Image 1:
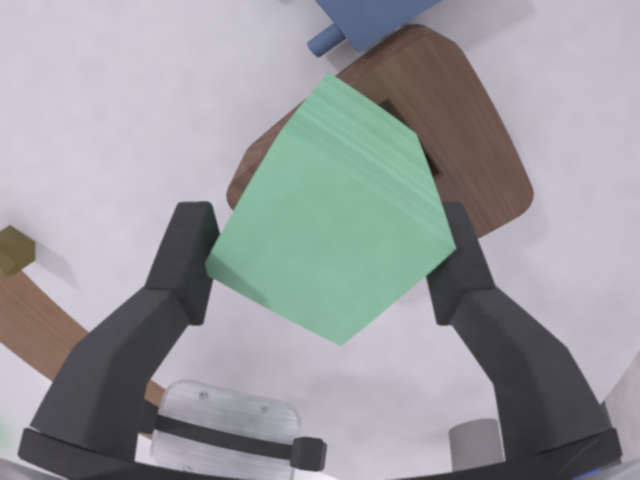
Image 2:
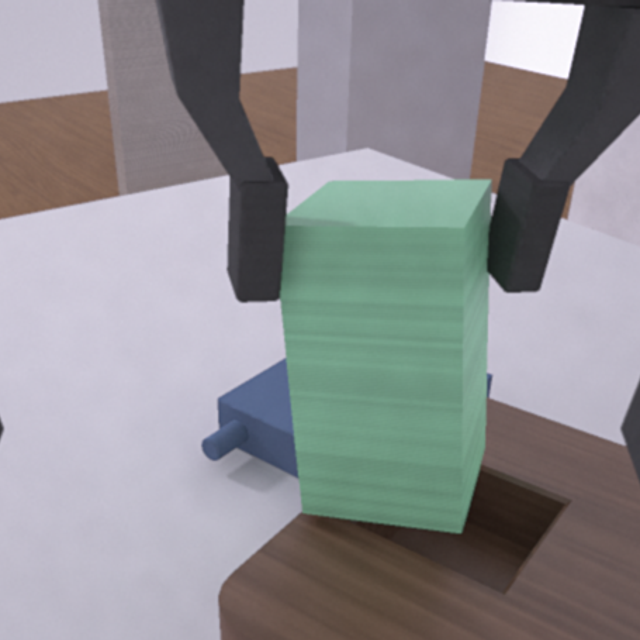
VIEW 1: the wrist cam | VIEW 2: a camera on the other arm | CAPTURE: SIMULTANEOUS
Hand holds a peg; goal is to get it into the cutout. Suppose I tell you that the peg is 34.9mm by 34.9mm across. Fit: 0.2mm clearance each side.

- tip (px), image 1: x=343, y=142
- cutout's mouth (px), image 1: x=375, y=166
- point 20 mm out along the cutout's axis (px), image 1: x=380, y=197
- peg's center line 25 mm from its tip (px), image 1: x=336, y=172
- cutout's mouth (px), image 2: x=463, y=510
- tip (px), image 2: x=397, y=478
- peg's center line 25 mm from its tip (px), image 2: x=394, y=381
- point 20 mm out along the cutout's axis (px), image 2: x=474, y=437
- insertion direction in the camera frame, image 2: [-0.02, 0.83, 0.56]
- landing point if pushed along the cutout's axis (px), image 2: x=396, y=489
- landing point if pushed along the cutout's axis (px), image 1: x=343, y=138
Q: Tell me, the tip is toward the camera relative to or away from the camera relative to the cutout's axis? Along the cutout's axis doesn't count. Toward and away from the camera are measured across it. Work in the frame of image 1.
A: toward
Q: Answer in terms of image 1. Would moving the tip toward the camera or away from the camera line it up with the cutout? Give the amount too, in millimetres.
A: away, 12.0 mm
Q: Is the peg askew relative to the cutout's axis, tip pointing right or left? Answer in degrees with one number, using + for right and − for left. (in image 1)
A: 3
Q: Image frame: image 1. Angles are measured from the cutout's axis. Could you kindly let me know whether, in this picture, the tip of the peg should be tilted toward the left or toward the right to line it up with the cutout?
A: The tip should be tilted toward the left.
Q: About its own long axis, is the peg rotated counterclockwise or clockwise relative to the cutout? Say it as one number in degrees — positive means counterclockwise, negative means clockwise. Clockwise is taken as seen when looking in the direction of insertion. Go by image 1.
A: 17
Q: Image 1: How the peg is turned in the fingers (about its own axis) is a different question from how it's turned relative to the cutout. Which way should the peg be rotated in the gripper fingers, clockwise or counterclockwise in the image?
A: Counterclockwise
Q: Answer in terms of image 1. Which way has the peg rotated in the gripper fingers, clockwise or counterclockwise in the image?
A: Clockwise
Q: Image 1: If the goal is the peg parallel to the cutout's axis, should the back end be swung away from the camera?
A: yes
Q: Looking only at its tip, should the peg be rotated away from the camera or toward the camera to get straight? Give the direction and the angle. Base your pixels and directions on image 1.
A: Toward the camera, 7°
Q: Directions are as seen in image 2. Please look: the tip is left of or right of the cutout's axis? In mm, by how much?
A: left, 15.5 mm
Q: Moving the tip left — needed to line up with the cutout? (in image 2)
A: no
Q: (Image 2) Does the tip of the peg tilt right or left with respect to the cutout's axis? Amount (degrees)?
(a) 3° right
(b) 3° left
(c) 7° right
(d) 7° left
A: c
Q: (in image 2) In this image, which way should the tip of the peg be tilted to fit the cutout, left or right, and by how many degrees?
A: Left, 7 degrees
